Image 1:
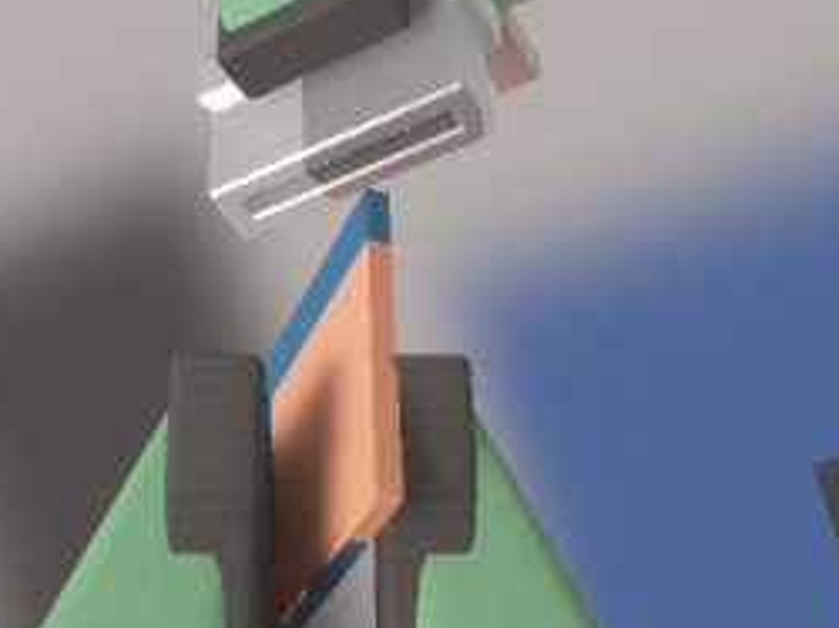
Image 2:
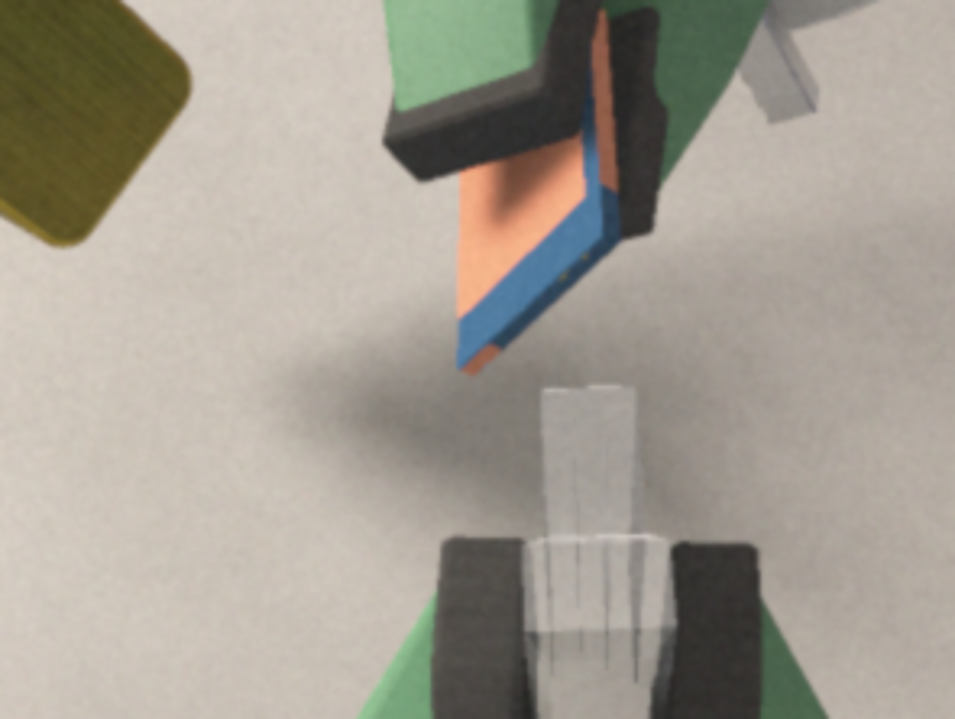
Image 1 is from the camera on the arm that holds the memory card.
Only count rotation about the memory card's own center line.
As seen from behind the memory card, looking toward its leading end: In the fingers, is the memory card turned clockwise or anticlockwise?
clockwise

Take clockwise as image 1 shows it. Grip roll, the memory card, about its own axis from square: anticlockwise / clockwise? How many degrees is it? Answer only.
clockwise, 23°

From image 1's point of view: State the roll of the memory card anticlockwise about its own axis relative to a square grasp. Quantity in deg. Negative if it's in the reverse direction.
-23
